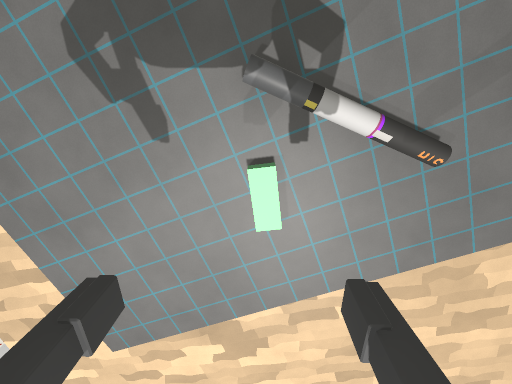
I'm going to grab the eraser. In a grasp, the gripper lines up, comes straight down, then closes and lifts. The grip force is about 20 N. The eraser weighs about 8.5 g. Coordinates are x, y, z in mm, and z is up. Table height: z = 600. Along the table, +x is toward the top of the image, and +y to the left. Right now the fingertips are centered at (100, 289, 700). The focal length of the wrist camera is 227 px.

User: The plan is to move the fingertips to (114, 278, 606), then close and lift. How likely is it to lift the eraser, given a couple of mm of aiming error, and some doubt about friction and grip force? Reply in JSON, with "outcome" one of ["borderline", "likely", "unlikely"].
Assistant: {"outcome": "likely"}

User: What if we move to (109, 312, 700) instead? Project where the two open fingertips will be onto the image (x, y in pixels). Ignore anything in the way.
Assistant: (53, 270) and (280, 274)

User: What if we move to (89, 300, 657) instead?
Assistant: (151, 247) and (293, 249)
